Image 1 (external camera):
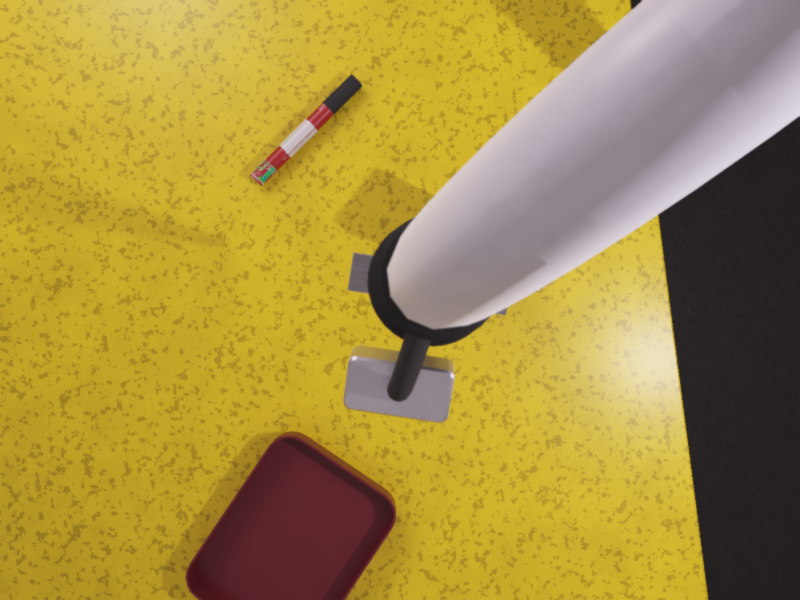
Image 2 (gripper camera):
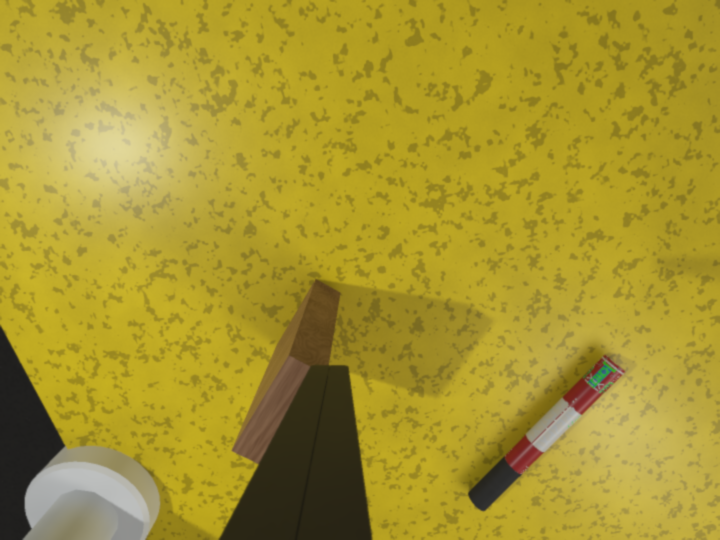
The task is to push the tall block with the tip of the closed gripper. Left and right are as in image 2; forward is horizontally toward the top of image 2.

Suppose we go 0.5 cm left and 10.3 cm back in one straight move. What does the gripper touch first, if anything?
Nothing
